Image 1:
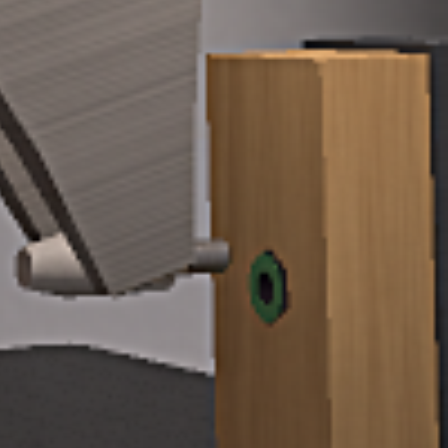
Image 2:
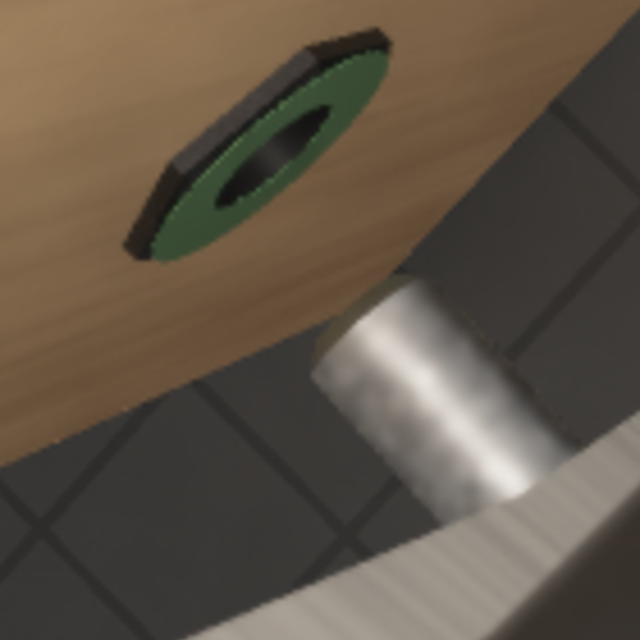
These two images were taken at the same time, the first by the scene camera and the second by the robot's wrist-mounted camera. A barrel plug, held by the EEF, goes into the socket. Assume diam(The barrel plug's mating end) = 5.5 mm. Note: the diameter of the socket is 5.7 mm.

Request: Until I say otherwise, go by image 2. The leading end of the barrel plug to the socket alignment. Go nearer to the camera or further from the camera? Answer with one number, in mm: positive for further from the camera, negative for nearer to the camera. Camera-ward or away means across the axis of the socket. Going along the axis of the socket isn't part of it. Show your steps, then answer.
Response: Image 2: tip at (357, 311), socket at (273, 156)
Image 1: tip at (226, 255), socket at (265, 287)
Let g be the gap along the axis, d the offset away from image 2's camera, and s the offset to the right in image 2
s ≈ -1.6 mm
In image 2 it looks 6.2 mm out along the axis: 0.98 g + 0.22 d = 6.2
In image 1 it looks -6.0 mm across the axis (down is positive): 0.82 d + 0.57 s = -6.0
Solving: g = 7.7 mm, d = -6.2 mm
=> +6.2
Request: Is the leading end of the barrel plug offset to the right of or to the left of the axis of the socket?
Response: left
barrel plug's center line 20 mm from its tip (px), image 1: (113, 262)
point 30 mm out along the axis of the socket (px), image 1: (98, 306)
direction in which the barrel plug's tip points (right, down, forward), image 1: [0.81, 0.00, 0.58]
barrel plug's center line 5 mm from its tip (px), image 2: (449, 413)
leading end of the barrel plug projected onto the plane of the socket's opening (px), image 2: (212, 158)
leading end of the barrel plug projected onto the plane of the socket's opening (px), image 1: (268, 250)
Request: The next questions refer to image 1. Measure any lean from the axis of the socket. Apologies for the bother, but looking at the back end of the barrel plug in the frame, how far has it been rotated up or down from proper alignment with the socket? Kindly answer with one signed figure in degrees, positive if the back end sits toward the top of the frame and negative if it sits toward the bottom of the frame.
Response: +2°
